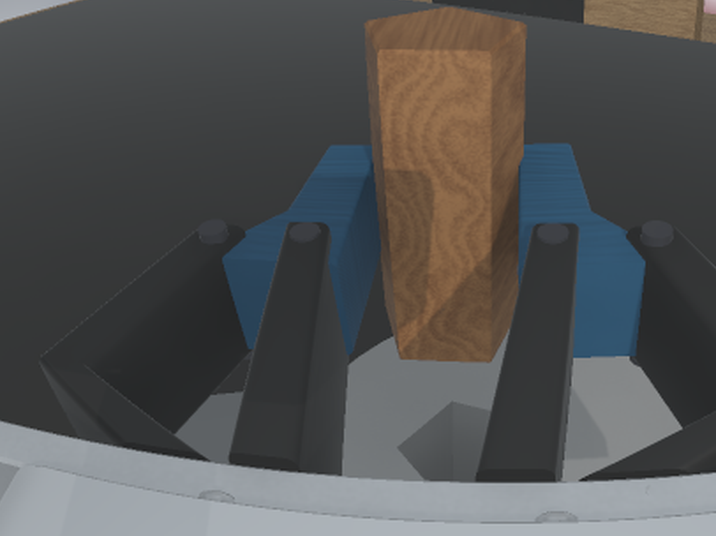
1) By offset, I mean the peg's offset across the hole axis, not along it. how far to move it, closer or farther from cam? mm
closer, 5.4 mm

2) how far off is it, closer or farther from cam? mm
farther, 5.4 mm

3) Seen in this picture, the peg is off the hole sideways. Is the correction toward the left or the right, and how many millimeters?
Toward the right, 4.6 mm

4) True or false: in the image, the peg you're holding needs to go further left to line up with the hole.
False

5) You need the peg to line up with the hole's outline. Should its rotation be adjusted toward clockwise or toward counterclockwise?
It should be adjusted toward counterclockwise.

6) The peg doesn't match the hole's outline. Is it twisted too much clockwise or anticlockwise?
clockwise

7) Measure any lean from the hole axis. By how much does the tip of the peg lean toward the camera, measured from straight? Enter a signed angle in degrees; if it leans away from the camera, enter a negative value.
-2°

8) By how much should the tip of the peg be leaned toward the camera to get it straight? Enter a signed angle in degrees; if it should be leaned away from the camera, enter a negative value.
2°

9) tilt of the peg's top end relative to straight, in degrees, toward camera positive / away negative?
+2°
